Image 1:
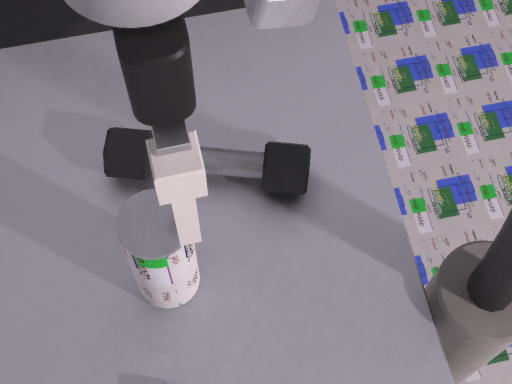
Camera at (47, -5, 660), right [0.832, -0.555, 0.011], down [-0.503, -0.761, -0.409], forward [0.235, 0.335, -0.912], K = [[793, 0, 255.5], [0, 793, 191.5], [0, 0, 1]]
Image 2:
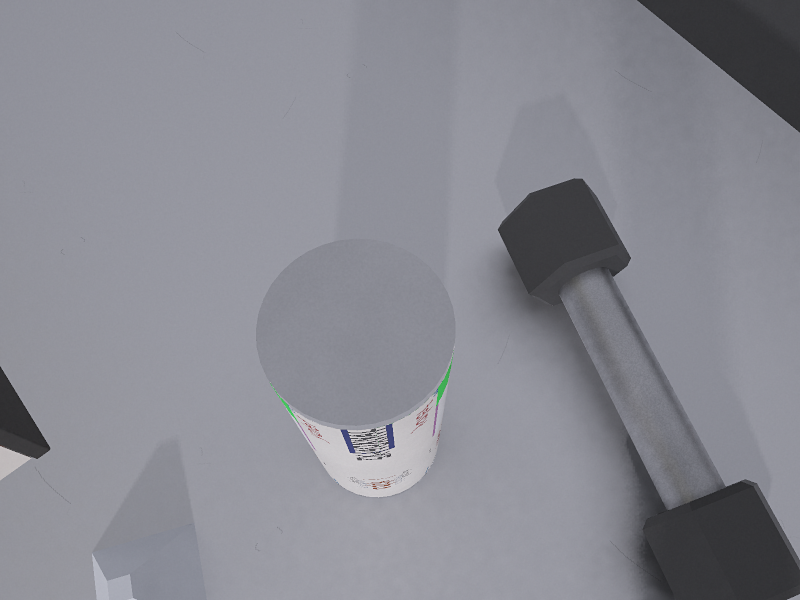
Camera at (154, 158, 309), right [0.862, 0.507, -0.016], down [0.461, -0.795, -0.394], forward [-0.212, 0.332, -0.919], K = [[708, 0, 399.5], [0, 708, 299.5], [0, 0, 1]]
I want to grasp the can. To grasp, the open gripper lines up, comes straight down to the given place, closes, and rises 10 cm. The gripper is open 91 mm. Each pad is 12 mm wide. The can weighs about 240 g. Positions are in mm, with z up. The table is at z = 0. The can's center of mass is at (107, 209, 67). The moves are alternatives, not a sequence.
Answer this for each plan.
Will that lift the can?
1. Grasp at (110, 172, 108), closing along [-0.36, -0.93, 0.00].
No.
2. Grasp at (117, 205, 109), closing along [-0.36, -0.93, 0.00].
Yes.
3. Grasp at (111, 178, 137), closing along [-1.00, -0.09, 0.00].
No.
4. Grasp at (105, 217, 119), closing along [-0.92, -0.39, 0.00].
Yes.
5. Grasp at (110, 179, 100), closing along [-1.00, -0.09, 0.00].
No.
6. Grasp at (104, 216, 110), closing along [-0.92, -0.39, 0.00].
Yes.
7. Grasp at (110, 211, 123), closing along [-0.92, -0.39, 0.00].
Yes.
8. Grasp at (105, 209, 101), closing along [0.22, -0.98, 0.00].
Yes.
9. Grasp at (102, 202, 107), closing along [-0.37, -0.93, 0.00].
Yes.
